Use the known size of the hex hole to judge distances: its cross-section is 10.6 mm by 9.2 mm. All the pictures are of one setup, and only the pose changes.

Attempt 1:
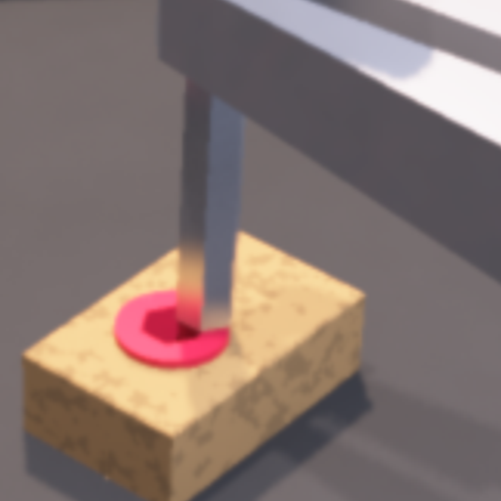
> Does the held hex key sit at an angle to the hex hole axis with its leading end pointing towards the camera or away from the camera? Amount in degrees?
Towards, 2 deg
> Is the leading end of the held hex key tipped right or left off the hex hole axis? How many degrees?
0 deg
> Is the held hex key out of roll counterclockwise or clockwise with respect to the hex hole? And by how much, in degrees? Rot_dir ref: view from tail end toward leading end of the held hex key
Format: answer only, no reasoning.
Counterclockwise, 1 deg

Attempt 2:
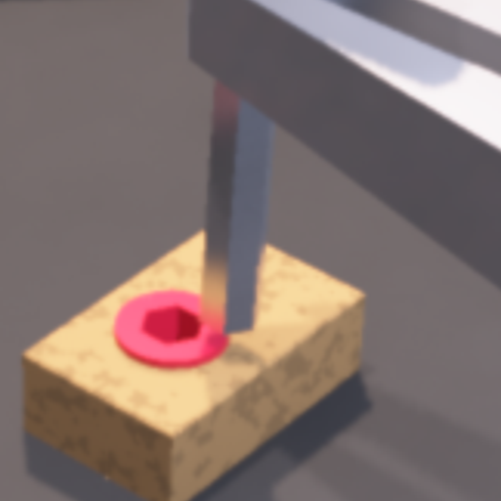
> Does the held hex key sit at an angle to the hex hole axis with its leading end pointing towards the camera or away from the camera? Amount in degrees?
Towards, 2 deg
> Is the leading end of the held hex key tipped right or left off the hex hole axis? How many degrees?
Left, 1 deg
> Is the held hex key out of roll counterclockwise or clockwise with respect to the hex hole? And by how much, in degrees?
Clockwise, 3 deg

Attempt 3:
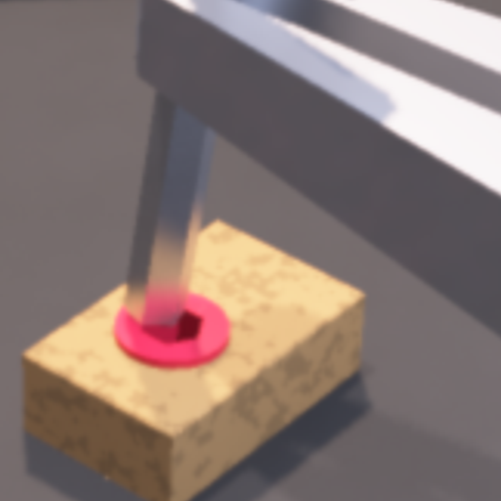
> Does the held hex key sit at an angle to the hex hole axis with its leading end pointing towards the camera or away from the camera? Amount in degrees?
Away, 5 deg
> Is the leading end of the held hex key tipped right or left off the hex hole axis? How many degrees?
Left, 6 deg
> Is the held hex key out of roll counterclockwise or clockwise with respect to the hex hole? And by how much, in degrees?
Clockwise, 14 deg

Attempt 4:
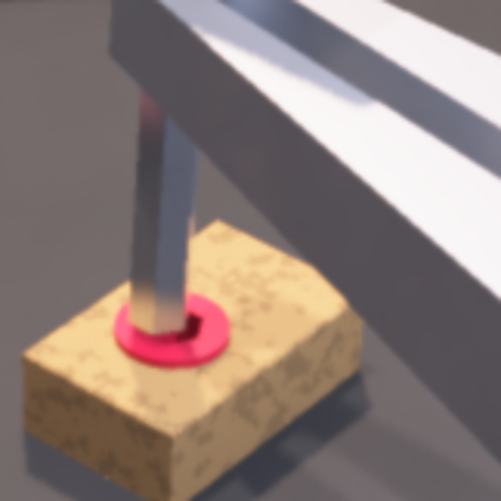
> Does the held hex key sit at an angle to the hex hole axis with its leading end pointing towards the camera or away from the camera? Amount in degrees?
Towards, 2 deg
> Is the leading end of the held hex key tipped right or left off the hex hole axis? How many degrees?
Left, 2 deg
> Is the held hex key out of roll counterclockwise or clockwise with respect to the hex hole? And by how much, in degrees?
0 deg
